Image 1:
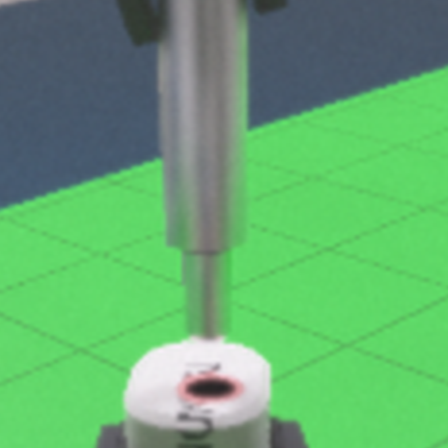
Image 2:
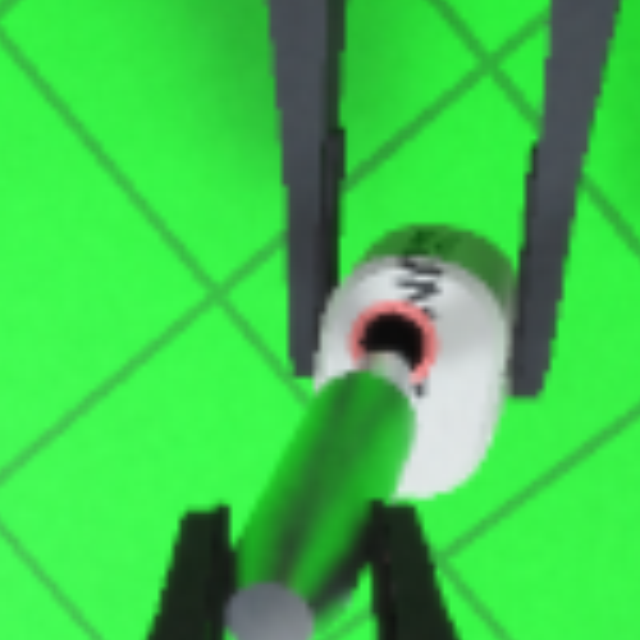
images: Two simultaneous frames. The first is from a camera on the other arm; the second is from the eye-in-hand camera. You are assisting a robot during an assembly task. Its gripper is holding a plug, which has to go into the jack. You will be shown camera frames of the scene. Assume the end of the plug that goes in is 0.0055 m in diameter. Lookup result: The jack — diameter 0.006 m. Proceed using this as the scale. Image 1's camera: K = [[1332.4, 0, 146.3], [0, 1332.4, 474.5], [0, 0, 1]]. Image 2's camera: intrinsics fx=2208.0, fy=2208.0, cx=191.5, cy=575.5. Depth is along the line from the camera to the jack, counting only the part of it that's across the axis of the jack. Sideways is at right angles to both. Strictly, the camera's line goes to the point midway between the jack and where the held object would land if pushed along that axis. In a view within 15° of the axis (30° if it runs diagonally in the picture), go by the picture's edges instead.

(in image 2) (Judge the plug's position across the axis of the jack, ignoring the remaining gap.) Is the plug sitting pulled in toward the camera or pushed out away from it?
Pushed out away from the camera, 1.3 mm.

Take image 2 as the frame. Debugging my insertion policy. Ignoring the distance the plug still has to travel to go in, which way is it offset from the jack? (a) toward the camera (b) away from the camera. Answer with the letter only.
b

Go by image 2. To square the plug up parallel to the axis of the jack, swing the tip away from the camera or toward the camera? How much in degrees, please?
Away, 5°

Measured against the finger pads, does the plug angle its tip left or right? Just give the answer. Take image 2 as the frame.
Right
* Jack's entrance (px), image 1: (210, 388)
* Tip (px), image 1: (208, 337)
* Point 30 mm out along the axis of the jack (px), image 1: (205, 126)
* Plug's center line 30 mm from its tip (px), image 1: (202, 61)
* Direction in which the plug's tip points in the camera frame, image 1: [0.04, 0.92, 0.40]
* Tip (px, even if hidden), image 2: (383, 377)
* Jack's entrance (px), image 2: (393, 344)
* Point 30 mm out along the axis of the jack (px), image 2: (333, 439)
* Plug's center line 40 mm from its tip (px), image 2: (291, 575)
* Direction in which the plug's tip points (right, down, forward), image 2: [0.24, -0.43, 0.87]
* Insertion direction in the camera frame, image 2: [0.23, -0.34, 0.91]
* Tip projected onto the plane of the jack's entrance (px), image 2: (393, 361)
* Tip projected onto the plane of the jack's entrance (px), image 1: (209, 382)
